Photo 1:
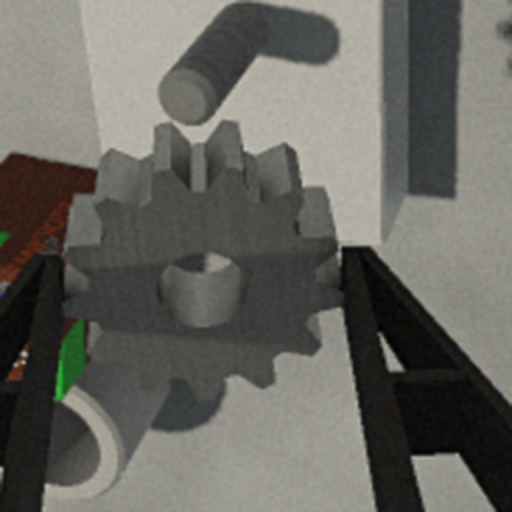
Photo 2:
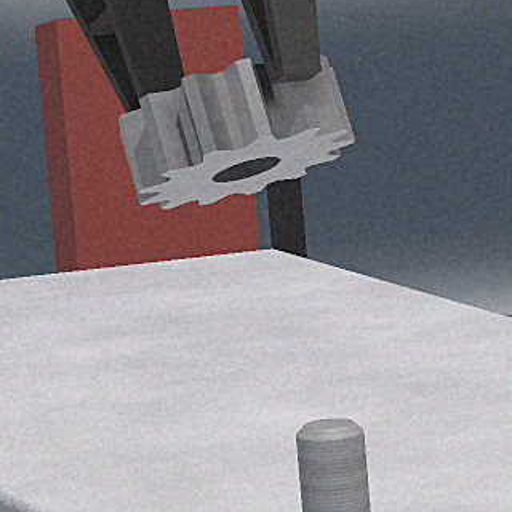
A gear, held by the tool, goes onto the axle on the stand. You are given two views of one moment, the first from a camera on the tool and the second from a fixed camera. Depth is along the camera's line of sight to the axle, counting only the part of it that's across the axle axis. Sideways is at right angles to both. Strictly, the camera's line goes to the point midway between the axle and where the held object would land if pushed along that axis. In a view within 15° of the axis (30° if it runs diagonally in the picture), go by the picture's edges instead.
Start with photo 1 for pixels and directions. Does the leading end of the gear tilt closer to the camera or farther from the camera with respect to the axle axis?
Farther
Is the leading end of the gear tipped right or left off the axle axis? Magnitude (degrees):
17° left
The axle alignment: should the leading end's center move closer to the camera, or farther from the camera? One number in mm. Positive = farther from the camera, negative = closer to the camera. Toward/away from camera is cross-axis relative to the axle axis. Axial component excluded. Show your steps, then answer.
Photo 1: leading end at (201, 238), axle at (184, 101)
Photo 2: leading end at (246, 169), axle at (329, 423)
Let g be the gap along the axis, d the offset away from photo 1's camera, and s the offset to the right in photo 1
s ≈ 12.2 mm
In photo 1 it looks 11.3 mm out along the axis: 0.55 g + 0.84 d - 0.05 s = 11.3
In photo 2 it looks 36.0 mm out along the axis: 0.98 g + 0.01 d + 0.2 s = 36.0
Solving: g = 34.3 mm, d = -8.3 mm
=> 8.3
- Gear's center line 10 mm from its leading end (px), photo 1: (202, 285)
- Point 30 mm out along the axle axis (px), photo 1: (102, 204)
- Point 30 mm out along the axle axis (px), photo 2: (310, 201)
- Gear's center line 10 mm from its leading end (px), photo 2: (227, 104)
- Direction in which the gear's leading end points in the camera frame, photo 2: [0.27, 0.93, -0.26]
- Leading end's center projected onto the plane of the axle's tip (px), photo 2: (267, 411)
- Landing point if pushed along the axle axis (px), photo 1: (281, 112)
